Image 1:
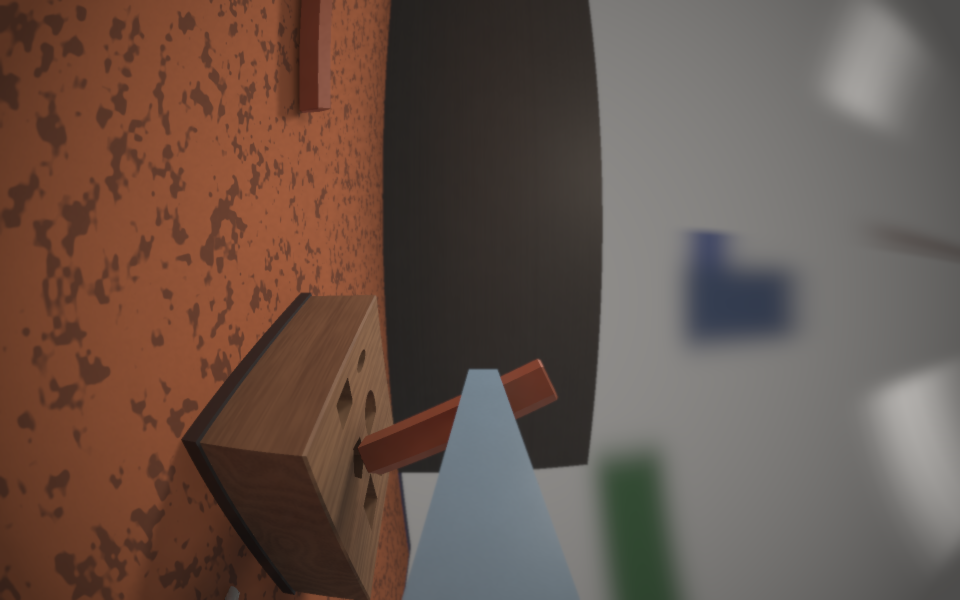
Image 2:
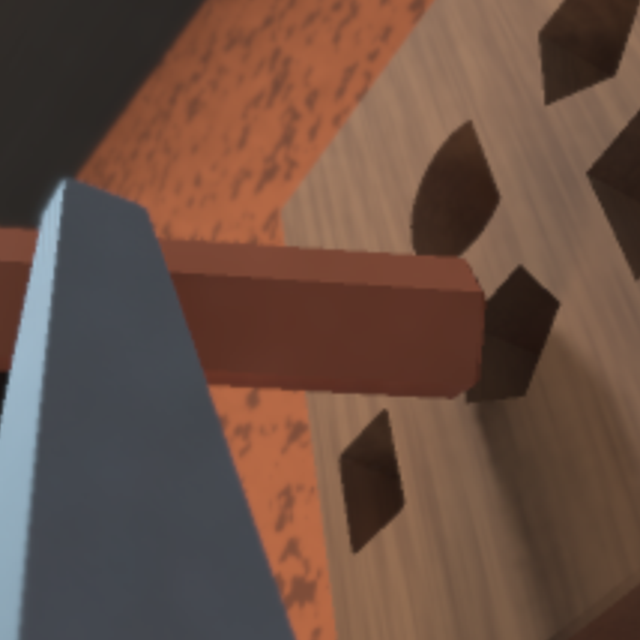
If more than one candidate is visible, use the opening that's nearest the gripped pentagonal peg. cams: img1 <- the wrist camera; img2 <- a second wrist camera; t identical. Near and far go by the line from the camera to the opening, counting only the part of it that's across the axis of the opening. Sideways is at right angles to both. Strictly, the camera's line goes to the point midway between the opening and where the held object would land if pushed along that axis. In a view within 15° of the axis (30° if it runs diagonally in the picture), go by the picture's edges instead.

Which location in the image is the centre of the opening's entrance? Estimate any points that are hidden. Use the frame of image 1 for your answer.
(358, 459)
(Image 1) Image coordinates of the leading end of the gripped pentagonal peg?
(369, 457)
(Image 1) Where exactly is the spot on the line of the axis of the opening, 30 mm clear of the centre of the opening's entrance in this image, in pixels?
(436, 461)
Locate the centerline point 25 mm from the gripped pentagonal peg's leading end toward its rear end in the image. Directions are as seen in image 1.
(425, 434)
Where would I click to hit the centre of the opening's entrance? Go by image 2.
(506, 337)
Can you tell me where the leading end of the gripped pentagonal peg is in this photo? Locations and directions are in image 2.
(470, 332)
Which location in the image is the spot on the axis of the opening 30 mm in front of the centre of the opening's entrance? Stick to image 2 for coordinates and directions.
(281, 242)
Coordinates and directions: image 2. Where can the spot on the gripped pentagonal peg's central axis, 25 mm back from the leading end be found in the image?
(247, 318)
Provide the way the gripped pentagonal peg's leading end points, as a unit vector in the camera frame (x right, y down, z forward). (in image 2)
[1.00, 0.06, 0.02]
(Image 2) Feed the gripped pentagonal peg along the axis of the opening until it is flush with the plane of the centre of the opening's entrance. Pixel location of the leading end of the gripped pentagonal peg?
(499, 344)
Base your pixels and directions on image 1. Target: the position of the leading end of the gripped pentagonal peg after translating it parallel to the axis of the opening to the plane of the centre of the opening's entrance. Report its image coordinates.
(358, 456)
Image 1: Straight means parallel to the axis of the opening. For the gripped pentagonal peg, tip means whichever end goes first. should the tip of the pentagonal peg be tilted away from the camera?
no
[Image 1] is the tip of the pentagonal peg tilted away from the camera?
yes
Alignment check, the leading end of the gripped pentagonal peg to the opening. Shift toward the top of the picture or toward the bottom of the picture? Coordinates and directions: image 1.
Down
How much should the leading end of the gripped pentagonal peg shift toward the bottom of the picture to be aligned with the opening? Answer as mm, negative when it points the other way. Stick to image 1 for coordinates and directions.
1
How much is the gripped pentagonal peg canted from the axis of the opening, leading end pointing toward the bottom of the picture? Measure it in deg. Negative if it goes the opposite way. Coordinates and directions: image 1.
21
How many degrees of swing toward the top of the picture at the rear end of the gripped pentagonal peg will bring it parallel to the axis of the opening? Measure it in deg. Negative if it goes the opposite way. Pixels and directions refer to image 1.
-21
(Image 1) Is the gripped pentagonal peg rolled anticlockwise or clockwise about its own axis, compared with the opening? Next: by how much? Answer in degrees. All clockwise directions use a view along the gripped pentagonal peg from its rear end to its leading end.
0°
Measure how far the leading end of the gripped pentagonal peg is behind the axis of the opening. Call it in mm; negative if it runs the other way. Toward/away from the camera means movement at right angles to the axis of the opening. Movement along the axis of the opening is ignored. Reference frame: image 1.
-1
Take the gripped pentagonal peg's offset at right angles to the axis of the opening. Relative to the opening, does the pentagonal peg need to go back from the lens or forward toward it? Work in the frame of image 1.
Back from the lens, 1 mm.
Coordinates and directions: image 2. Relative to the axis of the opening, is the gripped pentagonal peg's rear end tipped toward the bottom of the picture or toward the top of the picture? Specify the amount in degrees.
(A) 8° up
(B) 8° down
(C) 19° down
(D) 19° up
C
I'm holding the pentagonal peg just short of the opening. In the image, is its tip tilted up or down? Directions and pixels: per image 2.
Up
